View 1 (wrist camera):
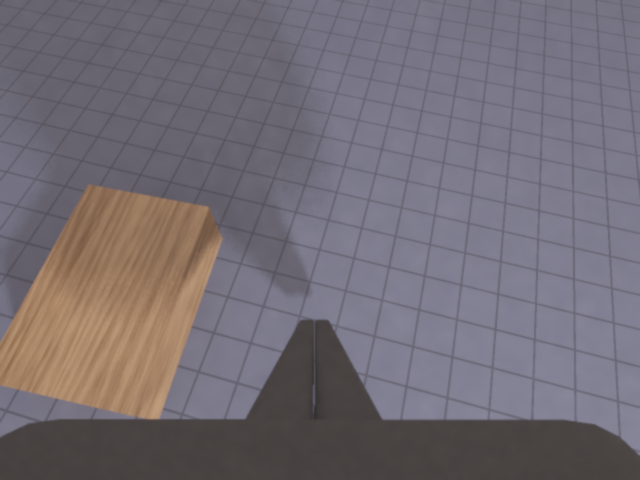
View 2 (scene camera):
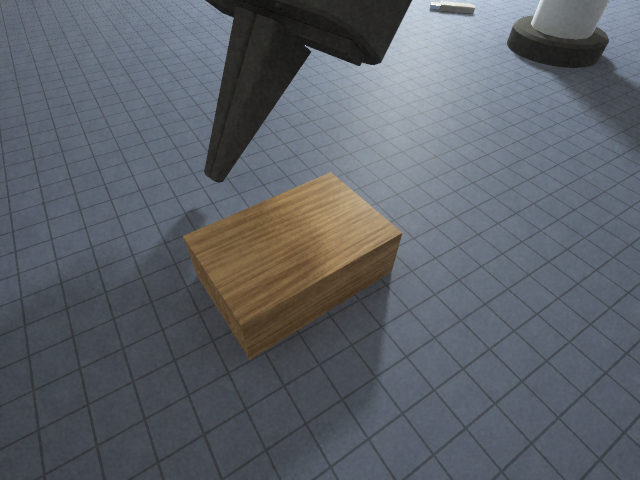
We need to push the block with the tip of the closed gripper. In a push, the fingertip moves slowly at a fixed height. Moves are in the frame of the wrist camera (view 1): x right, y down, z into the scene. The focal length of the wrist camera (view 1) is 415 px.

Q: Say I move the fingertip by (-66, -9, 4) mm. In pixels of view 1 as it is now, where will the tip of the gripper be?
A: (151, 300)

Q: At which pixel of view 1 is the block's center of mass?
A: (121, 297)

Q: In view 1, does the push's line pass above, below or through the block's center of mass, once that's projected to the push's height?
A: Through it

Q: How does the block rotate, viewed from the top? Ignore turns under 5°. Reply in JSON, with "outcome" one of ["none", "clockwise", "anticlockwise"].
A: {"outcome": "none"}

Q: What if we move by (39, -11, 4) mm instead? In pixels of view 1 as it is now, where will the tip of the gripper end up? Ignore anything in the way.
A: (410, 296)

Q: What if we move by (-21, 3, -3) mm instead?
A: (260, 333)

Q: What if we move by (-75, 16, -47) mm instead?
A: (46, 416)
